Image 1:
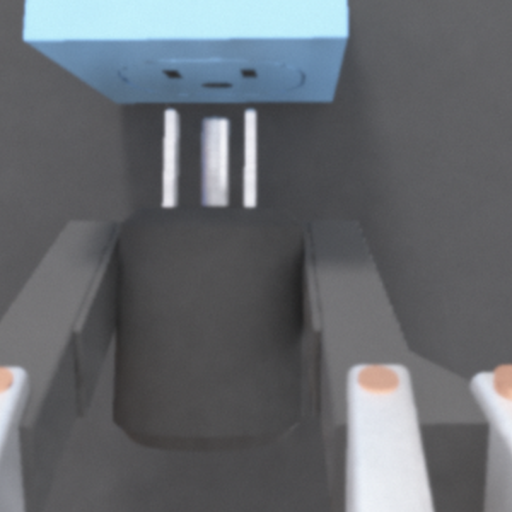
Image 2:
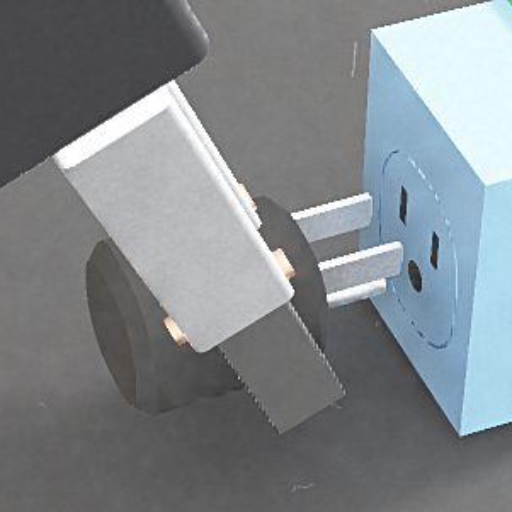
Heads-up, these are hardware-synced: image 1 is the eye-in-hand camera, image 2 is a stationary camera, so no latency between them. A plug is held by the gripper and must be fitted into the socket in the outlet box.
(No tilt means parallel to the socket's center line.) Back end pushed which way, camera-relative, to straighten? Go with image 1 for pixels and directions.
Toward the camera.
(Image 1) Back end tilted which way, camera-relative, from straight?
Away from the camera.
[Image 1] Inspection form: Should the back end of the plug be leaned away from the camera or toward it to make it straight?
The back end should be leaned 2° toward the camera.
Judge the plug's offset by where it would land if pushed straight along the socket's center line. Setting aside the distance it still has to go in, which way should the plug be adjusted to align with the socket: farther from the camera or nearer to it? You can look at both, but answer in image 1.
Farther
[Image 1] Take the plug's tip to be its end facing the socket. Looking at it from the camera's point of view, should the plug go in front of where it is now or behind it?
behind
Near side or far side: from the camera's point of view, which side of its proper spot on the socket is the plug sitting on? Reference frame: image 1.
Near side
